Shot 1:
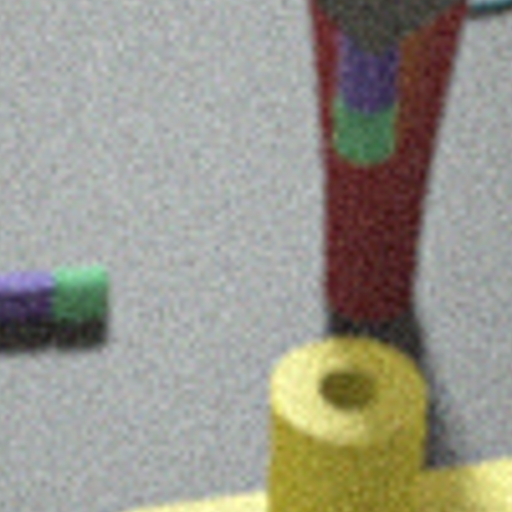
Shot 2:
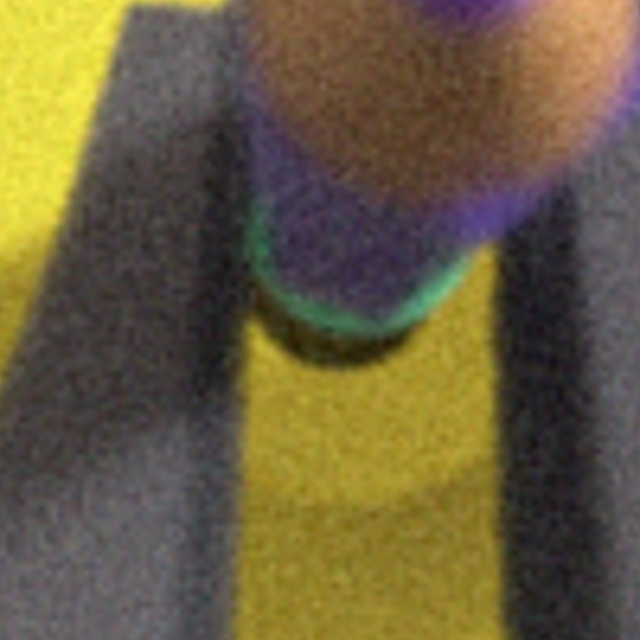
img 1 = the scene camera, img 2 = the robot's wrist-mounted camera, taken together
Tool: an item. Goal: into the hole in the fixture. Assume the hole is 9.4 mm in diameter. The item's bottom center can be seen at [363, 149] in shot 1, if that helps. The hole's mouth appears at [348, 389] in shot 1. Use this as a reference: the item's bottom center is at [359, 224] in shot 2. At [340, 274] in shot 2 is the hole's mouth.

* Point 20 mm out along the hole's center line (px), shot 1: [355, 284]
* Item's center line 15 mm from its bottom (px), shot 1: [368, 63]
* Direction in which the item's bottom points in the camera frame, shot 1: [0.00, 0.78, 0.62]
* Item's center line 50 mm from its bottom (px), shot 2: [399, 124]
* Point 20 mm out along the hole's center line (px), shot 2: [347, 256]
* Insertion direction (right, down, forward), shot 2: [0.05, 0.00, 1.00]
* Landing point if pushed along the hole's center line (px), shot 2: [341, 270]
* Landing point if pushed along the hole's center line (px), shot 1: [348, 388]
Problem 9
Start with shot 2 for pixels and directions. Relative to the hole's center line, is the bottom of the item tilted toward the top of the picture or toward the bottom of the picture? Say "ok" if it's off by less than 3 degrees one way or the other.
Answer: ok
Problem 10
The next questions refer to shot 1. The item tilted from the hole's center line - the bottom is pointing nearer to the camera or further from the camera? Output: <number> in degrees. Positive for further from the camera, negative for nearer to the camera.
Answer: 0.0
